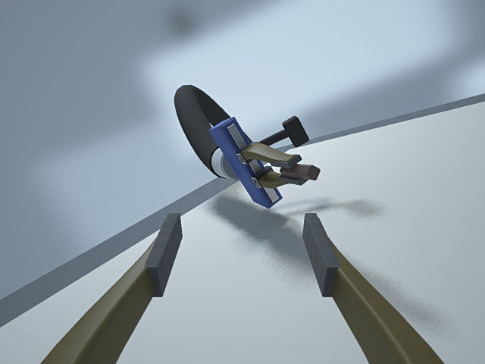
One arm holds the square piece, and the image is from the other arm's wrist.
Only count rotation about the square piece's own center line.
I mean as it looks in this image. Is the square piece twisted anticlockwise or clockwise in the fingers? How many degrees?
anticlockwise, 31°
